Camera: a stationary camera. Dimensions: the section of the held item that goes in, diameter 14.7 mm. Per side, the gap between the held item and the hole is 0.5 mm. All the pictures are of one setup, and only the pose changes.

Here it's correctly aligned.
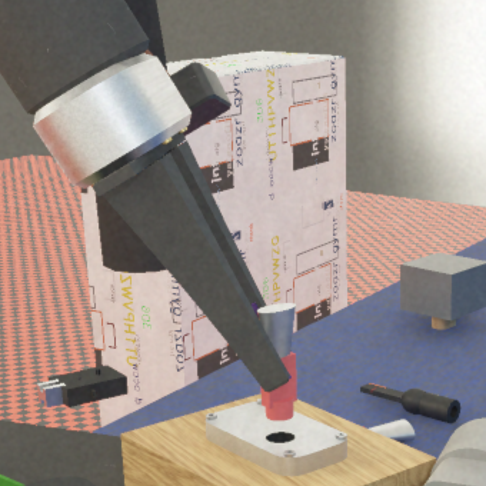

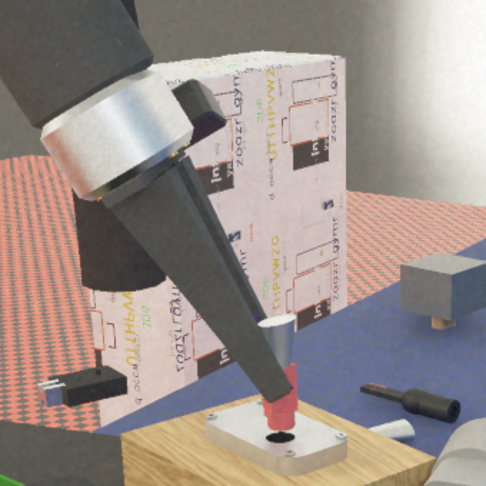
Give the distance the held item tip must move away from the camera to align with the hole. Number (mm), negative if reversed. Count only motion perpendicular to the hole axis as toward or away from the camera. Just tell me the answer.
-5.8
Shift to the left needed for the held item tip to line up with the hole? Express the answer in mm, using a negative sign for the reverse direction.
0.8
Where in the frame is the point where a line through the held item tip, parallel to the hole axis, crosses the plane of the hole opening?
[281, 433]

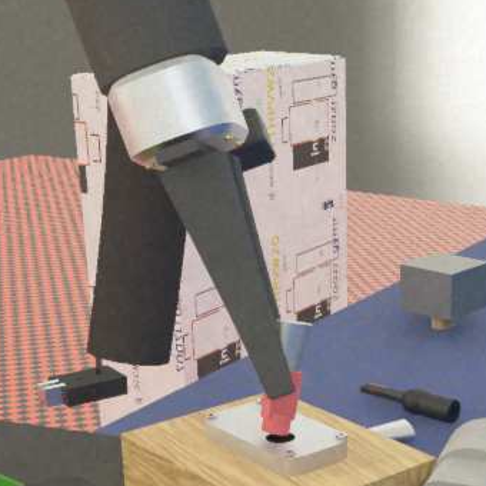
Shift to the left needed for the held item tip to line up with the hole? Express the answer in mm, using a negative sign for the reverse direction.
-2.8
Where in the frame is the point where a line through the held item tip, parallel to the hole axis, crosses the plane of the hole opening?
[275, 437]

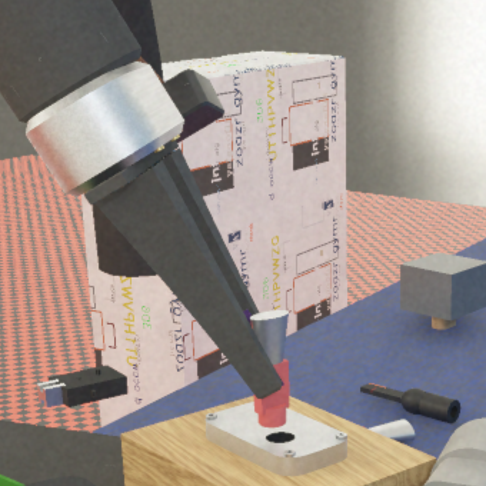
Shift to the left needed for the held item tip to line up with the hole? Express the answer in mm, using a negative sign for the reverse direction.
-4.0
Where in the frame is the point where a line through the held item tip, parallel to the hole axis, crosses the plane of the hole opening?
[272, 437]

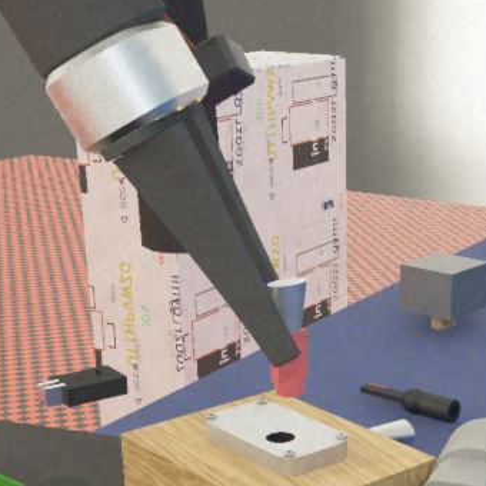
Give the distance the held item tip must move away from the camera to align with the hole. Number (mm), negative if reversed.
4.1
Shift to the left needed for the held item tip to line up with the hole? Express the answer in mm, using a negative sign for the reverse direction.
5.6
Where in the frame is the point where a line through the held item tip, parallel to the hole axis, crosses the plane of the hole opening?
[291, 440]

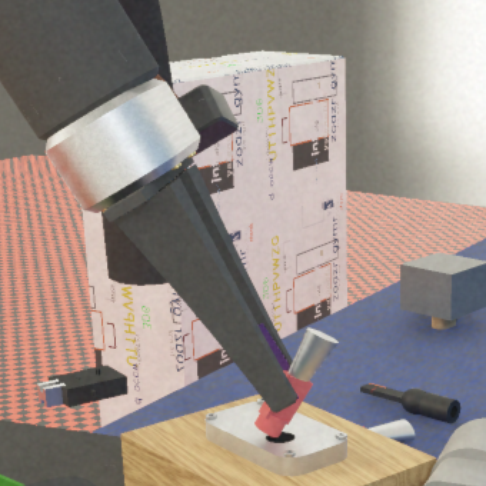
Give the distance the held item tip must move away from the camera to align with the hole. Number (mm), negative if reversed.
-1.5
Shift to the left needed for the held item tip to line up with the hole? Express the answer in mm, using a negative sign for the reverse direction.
-7.3
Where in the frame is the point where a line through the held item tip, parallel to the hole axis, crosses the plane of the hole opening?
[266, 436]

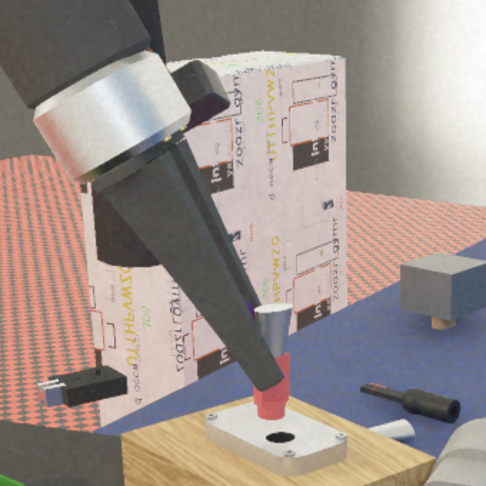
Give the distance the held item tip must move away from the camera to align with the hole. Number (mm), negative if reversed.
-2.7
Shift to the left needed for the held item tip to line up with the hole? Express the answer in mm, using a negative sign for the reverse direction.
-4.5
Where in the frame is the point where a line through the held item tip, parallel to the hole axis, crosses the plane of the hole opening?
[271, 435]

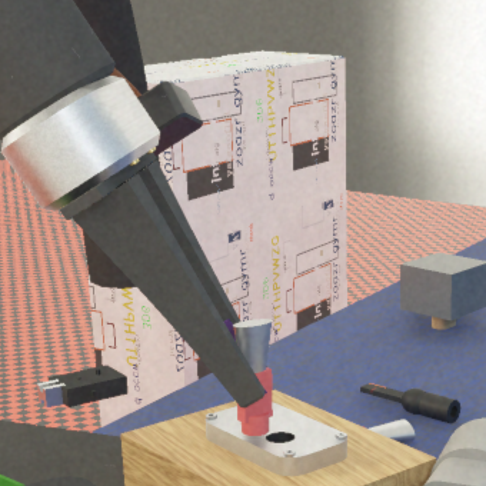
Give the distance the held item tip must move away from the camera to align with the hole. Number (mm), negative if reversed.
-1.9
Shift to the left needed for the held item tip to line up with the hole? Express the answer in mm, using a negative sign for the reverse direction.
-12.9
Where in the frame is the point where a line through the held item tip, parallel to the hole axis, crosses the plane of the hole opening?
[255, 436]
